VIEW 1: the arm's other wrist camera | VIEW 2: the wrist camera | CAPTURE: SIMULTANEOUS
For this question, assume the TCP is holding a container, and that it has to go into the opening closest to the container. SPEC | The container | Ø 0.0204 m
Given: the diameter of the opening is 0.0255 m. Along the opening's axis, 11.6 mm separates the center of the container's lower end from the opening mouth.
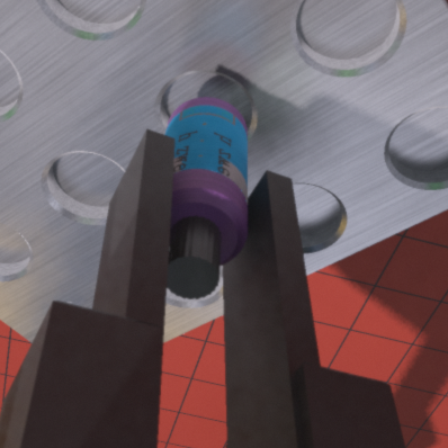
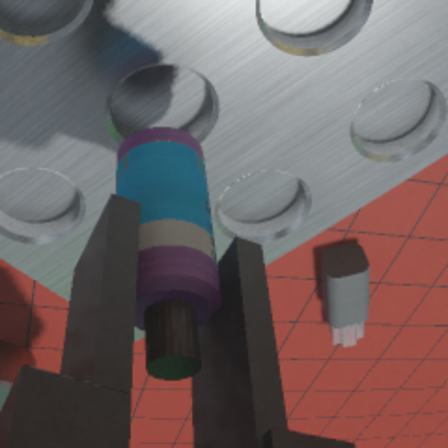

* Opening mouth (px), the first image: [205, 116]
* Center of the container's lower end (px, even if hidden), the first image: [207, 129]
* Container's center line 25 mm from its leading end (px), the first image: [201, 183]
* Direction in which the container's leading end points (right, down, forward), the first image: [0.01, -0.48, 0.88]
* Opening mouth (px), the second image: [162, 112]
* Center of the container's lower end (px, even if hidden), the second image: [159, 153]
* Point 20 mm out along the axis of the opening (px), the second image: [170, 164]
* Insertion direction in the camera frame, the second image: [-0.14, -0.67, 0.73]
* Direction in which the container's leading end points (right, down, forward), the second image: [-0.09, -0.74, 0.67]
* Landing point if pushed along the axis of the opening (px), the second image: [155, 124]
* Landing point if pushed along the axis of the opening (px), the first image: [211, 105]
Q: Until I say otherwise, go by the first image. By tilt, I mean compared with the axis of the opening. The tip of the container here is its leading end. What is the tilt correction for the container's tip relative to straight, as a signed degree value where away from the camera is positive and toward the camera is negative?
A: -6°
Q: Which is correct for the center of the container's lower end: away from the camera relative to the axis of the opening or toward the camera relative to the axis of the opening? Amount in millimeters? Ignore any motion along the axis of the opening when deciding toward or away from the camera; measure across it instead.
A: 3.6 mm toward
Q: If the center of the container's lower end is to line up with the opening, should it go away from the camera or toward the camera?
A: Away
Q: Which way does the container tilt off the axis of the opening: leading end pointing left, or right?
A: Left
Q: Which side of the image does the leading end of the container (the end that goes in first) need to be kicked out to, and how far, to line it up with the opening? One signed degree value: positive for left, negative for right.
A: -2°
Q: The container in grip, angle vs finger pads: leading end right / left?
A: Right
